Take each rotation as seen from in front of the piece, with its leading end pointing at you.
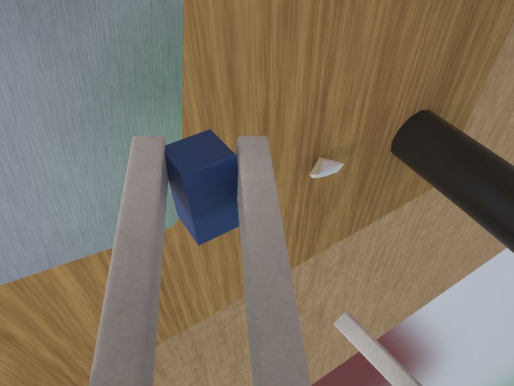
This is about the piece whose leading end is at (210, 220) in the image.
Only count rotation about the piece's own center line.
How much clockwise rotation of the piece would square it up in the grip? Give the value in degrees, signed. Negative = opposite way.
-26
